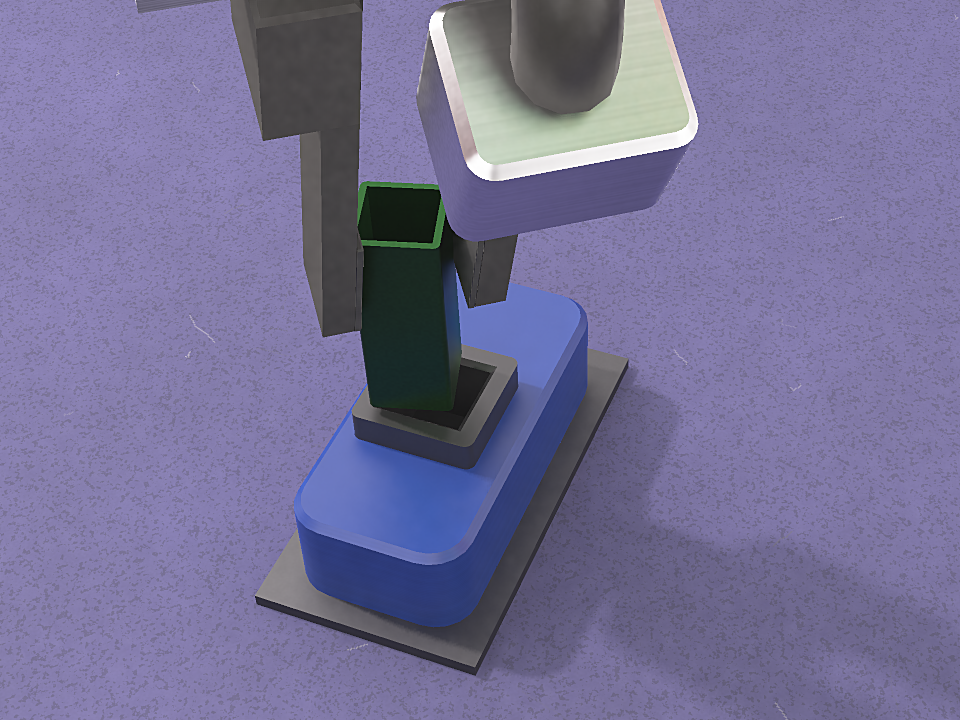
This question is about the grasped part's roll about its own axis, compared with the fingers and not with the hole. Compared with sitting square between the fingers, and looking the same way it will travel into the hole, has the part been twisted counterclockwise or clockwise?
clockwise
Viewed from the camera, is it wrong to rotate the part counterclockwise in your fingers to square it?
No
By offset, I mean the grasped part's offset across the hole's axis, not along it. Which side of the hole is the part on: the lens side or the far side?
the far side
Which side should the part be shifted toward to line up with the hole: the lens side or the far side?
the lens side
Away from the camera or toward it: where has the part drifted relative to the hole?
Away from it
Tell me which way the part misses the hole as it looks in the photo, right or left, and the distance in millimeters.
Left, 4.3 millimeters
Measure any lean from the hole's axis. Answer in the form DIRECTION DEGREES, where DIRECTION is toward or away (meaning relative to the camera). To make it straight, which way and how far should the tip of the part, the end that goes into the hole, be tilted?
toward 4
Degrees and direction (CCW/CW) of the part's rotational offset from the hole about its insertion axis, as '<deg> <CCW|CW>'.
16 CCW
